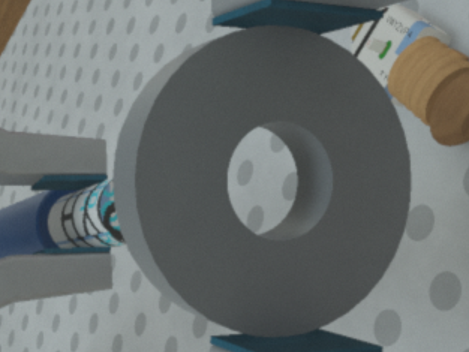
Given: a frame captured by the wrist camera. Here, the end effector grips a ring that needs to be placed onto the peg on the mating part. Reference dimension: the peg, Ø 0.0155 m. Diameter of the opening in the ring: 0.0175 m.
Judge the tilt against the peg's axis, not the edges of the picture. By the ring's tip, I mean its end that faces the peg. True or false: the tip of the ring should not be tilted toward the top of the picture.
True
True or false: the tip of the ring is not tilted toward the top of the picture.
False
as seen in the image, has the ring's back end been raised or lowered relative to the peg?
it's been lowered.
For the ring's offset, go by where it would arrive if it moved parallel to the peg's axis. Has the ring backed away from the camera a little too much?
No
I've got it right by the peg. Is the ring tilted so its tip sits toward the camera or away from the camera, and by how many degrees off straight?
Tip away from the camera, 6.0°
